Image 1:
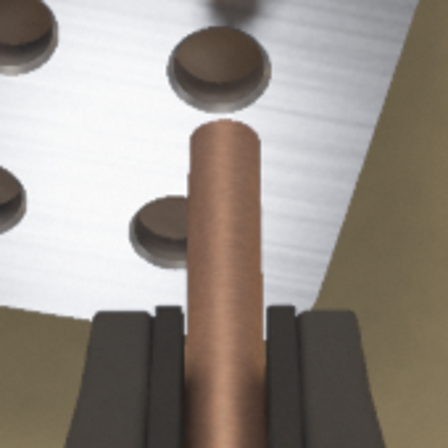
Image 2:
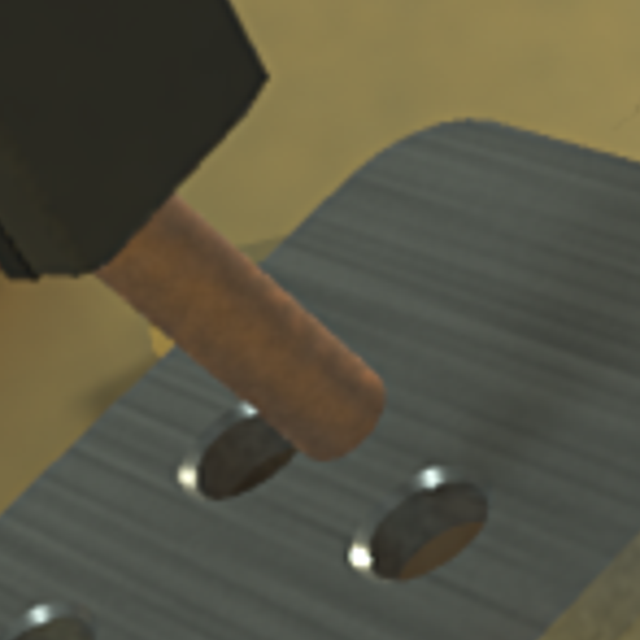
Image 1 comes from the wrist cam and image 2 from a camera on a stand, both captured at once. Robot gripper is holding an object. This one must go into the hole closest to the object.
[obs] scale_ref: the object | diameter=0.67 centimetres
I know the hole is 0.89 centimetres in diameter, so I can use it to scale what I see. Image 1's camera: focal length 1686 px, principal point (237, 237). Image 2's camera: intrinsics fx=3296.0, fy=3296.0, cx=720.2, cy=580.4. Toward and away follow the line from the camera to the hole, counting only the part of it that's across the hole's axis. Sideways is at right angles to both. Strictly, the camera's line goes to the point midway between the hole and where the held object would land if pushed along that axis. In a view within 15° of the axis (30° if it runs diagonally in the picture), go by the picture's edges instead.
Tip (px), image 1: (224, 142)
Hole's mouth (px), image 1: (219, 71)
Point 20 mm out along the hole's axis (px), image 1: (218, 197)
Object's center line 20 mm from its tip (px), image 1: (224, 320)
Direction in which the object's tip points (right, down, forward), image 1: [-0.01, -0.79, 0.61]
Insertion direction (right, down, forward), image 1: [-0.01, -0.63, 0.77]
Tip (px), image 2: (341, 415)
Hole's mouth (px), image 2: (422, 523)
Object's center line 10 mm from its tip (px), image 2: (243, 329)
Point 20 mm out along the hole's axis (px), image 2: (269, 300)
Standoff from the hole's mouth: 11 mm
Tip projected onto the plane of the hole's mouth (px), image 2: (422, 532)
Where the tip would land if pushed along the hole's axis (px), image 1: (224, 77)
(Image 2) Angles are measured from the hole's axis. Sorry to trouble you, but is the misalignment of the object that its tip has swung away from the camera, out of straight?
Yes
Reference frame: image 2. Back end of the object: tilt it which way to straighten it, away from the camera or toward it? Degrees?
Away from the camera, 7°
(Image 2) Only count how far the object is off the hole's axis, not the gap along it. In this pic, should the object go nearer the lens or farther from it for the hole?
Farther
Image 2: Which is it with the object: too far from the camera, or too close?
Too close to the camera, 1 mm.
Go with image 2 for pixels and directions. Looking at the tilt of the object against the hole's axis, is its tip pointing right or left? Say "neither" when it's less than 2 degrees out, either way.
Right
